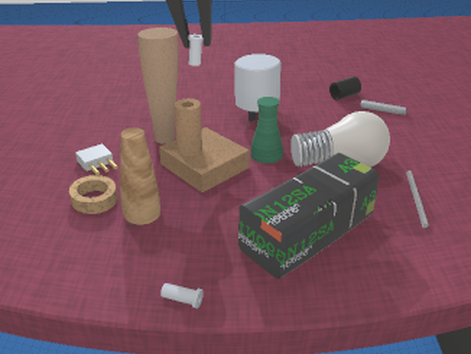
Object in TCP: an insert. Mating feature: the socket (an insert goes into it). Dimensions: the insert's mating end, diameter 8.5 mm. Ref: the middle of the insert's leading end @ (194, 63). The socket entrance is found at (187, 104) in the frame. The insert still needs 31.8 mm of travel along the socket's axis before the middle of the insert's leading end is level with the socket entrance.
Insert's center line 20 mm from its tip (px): (196, 37)
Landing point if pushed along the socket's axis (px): (196, 103)
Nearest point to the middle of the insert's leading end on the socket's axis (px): (185, 64)
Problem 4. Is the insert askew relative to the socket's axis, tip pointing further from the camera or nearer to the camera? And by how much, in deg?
Can't tell exactly from this view: probably between 21 degrees nearer and 7 degrees further. I'd look again from closer, or from another side.
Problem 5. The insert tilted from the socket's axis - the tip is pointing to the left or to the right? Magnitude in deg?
Left, 6 degrees
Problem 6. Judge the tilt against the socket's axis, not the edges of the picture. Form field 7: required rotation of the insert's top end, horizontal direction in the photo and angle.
Left, 6°
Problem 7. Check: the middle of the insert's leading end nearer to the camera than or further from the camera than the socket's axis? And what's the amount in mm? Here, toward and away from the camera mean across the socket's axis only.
Hard to tell from this view: probably between 7 mm nearer and 4 mm further. A closer look or another angle would help.
